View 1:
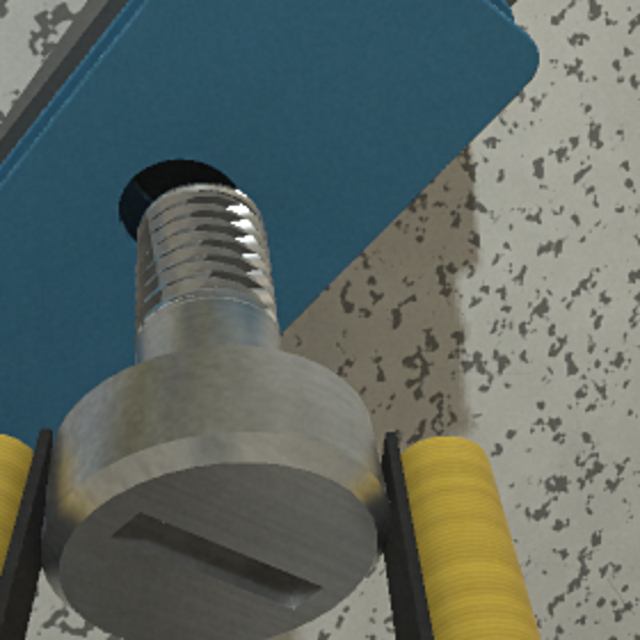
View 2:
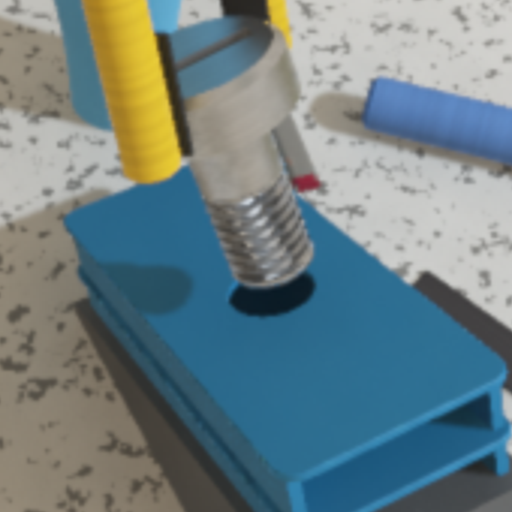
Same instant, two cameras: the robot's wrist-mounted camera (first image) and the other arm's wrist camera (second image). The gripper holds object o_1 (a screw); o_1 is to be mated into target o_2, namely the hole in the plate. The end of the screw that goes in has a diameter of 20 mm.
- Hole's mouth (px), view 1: (182, 214)
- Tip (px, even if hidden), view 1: (201, 229)
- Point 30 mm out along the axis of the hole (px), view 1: (168, 330)
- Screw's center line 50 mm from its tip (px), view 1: (219, 519)
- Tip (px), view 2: (273, 262)
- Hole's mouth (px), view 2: (271, 290)
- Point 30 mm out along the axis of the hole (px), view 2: (250, 182)
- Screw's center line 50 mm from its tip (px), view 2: (203, 78)
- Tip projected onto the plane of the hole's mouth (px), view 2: (281, 301)
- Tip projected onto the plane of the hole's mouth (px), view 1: (205, 192)
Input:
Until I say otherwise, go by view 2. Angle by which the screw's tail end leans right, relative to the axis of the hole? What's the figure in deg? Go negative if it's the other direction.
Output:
-8
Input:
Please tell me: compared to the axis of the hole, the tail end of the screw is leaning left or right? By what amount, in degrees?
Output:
Left, 8°
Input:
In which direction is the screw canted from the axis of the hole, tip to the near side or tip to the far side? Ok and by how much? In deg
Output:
Far side, 1°
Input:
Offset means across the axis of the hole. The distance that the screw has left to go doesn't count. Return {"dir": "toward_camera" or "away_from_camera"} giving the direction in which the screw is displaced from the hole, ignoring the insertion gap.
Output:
{"dir": "toward_camera"}
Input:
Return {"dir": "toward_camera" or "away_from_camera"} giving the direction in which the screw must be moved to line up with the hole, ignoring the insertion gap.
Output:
{"dir": "away_from_camera"}
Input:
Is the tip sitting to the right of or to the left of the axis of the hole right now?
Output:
Right
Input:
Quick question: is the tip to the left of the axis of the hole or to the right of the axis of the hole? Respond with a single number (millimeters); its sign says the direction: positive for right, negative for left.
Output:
+1.7
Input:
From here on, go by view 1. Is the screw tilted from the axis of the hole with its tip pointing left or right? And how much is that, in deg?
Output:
Left, 5°
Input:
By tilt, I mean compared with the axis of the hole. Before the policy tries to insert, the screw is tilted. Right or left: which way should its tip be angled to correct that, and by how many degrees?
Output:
Right, 5 degrees
